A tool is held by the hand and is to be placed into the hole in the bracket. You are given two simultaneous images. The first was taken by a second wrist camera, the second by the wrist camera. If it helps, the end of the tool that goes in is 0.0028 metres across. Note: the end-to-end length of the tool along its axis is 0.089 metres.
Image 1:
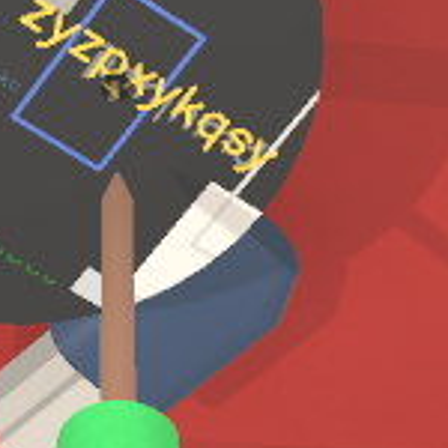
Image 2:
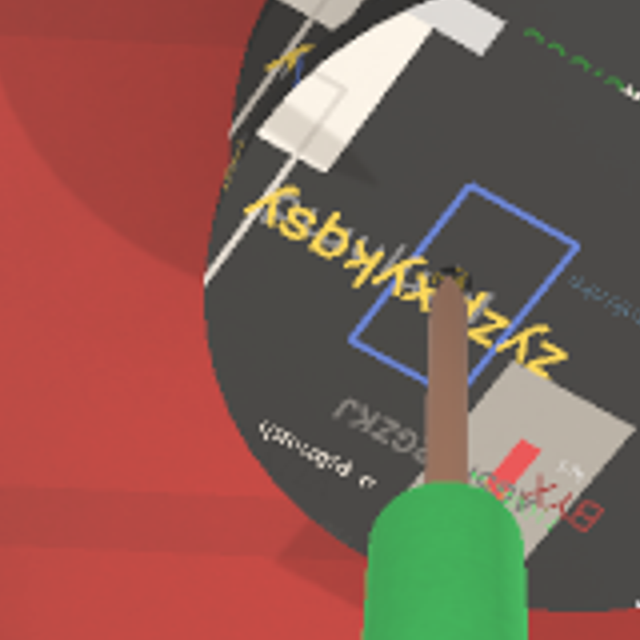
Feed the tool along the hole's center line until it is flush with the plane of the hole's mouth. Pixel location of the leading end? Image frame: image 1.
[117, 137]
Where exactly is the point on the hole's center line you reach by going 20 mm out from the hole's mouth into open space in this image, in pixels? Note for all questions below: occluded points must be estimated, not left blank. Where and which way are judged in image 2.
[452, 449]
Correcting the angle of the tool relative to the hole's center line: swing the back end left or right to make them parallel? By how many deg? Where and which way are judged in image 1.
0°
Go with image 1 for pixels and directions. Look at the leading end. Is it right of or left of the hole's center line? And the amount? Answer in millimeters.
0.1 mm right
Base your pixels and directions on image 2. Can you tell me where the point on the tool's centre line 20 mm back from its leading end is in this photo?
[447, 421]
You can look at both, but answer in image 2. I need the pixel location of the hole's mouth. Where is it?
[451, 283]
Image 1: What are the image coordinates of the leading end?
[117, 174]
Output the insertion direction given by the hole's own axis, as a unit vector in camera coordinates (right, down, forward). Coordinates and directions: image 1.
[0.00, -0.43, 0.90]
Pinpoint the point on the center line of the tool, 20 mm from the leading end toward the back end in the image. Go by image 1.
[117, 318]
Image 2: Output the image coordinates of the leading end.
[448, 277]
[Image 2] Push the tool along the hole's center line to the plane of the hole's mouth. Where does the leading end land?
[448, 224]
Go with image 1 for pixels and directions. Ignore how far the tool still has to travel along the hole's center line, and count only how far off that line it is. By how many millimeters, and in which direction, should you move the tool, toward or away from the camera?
5.5 mm toward the camera
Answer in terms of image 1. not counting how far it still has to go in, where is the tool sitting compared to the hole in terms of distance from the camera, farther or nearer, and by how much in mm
farther, 5.5 mm
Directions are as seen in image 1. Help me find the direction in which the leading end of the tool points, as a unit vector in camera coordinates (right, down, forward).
[0.00, -0.54, 0.84]
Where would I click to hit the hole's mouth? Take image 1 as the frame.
[116, 87]
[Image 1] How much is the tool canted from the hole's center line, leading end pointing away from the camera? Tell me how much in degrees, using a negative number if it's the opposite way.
-7
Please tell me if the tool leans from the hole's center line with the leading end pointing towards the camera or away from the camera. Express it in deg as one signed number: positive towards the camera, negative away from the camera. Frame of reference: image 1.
7
